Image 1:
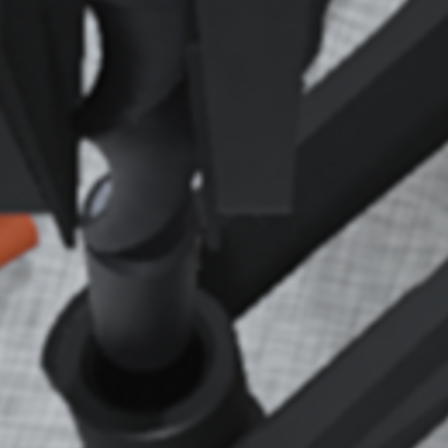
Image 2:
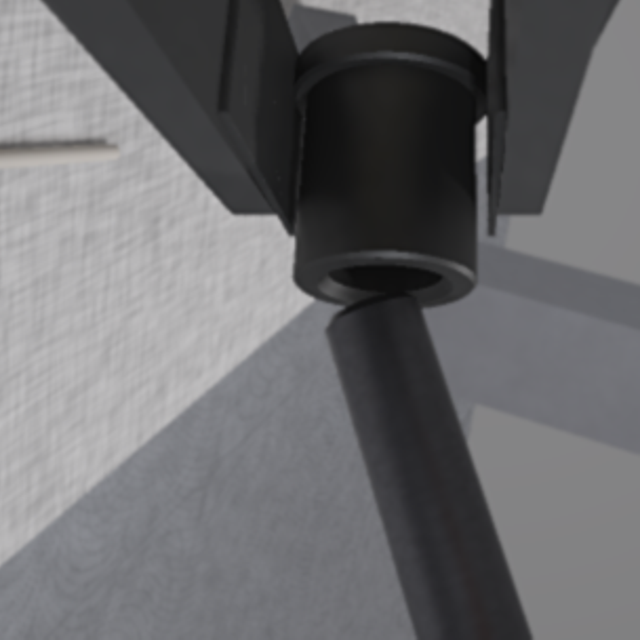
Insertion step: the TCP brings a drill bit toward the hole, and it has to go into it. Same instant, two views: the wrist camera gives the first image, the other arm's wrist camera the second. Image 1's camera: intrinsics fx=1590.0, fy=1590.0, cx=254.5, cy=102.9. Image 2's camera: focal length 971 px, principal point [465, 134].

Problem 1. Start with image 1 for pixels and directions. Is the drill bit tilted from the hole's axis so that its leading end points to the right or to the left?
left
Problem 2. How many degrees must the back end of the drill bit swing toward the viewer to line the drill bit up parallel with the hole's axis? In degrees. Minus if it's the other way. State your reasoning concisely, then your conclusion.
If it were straight, the drill bit would be seen about 34° from end-on
It's seen about 14° from end-on
Its back end leans 34 - 14 = 20° toward the viewer, so its leading end points away from the viewer
Final answer: -20
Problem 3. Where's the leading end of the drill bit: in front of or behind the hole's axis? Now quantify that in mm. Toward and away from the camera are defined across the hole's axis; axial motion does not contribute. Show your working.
Image 1: leading end at [143, 325], hole at [147, 354]
Image 2: leading end at [369, 306], hole at [385, 286]
Let g be the gap along the axis, d the offset away from image 1's camera, and s the offset to the right in image 1
s ≈ 0.5 mm
In image 1 it looks 2.7 mm out along the axis: 0.54 g + 0.84 d = 2.7
In image 2 it looks 2.0 mm out along the axis: 0.96 g - 0.1 d - 0.28 s = 2.0
Solving: g = 2.4 mm, d = 1.7 mm
Final answer: behind, 1.7 mm
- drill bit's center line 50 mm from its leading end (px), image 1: [137, 140]
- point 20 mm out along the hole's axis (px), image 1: [111, 235]
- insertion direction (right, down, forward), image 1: [0.11, 0.64, 0.76]
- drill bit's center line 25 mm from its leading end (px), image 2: [455, 578]
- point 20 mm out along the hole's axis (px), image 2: [377, 505]
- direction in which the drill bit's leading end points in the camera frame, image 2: [-0.33, -0.88, 0.34]
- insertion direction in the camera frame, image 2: [0.00, -0.90, 0.44]
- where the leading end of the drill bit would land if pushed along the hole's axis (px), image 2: [370, 282]
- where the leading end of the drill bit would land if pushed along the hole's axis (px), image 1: [147, 338]
